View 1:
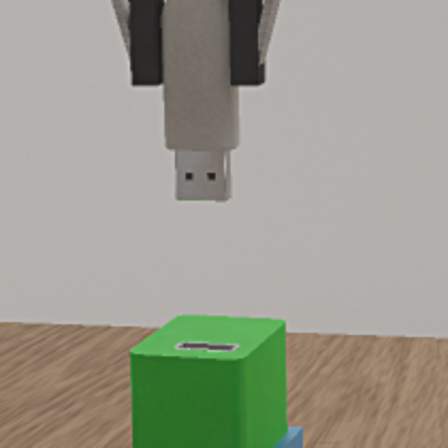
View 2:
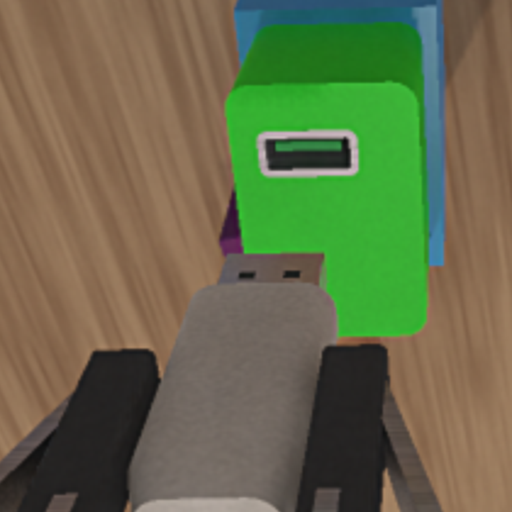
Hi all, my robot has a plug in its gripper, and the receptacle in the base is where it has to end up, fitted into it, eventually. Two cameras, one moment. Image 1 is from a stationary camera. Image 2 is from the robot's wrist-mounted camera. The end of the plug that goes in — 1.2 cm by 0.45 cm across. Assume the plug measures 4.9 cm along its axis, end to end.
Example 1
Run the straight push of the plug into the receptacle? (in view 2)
Yes. It's lined up and straight, so push it straight in.
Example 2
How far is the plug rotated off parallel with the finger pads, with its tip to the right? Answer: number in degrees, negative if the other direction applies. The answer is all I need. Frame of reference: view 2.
0
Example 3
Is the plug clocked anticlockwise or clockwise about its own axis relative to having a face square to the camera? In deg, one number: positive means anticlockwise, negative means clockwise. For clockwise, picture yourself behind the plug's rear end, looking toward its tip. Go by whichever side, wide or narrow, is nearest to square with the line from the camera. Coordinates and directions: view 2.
18
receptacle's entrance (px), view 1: x=206, y=346
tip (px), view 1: x=203, y=199
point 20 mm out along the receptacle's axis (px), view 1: x=204, y=263
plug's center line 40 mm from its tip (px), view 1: x=199, y=26
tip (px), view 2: x=277, y=268
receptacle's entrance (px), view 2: x=308, y=153
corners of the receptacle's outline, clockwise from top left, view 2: x=263, y=138, x=349, y=136, x=352, y=168, x=267, y=170
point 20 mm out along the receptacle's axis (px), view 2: x=293, y=213
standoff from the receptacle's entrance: 35 mm
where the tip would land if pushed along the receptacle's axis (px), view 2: x=306, y=153
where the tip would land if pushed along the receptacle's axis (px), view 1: x=207, y=346
